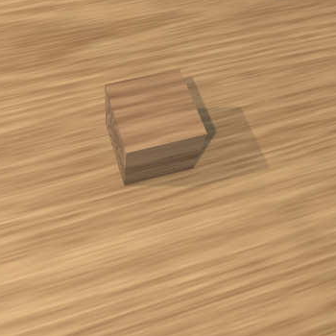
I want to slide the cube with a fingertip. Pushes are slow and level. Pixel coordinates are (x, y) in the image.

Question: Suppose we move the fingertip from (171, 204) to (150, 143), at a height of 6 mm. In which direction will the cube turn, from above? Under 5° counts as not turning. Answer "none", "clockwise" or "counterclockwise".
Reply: none
